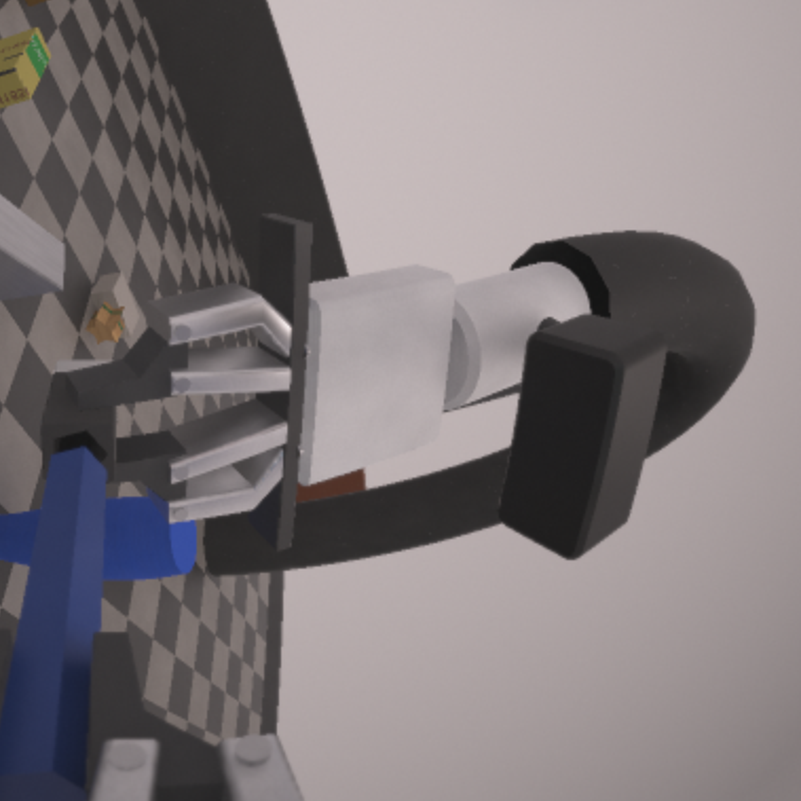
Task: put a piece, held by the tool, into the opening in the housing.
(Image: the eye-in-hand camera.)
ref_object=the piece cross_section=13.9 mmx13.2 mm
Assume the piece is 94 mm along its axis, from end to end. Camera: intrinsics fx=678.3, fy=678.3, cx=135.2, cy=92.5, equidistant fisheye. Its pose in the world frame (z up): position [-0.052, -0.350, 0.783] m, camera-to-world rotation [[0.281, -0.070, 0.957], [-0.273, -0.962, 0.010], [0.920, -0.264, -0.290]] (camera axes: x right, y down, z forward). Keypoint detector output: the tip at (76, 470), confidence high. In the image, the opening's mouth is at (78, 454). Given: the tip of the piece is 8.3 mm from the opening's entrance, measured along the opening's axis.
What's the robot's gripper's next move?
It's lined up and straight, so slide it straight in.

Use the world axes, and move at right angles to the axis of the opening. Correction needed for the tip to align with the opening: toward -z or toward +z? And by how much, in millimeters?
0.0 mm

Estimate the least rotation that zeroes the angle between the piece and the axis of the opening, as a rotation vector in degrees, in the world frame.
[0, 0, 0]

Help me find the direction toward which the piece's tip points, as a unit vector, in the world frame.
[0.95, 0.00, -0.31]

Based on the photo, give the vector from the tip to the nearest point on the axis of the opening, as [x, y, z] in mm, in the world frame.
[0.0, 0.0, 0.0]
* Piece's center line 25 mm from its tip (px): (69, 527)
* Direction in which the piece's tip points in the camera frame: [-0.02, 0.02, 1.00]
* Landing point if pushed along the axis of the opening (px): (78, 454)
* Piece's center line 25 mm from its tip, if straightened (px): (69, 527)
